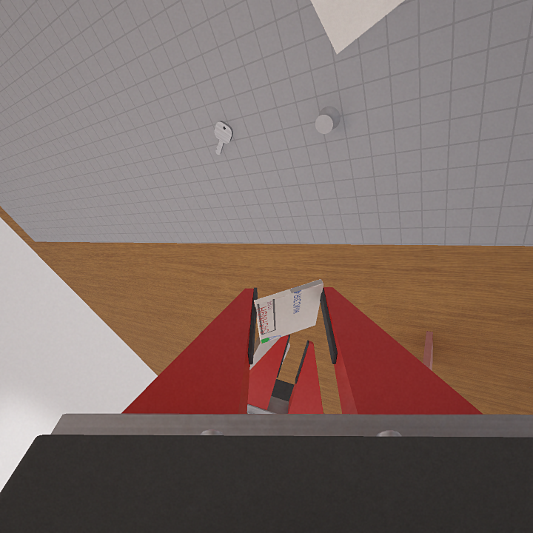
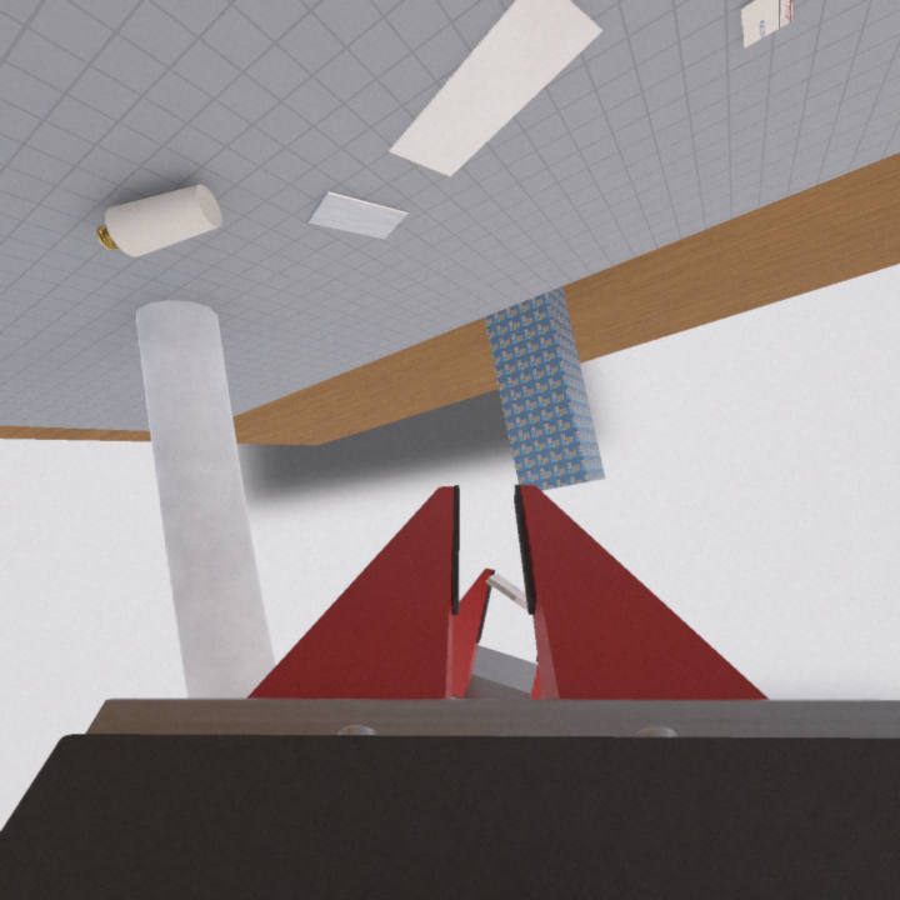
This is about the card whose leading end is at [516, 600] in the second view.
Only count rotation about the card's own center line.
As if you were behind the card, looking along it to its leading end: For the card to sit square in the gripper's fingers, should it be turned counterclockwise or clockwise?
Clockwise

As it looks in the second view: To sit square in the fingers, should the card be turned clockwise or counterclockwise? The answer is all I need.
Counterclockwise

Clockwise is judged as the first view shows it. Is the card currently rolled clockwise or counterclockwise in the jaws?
Counterclockwise
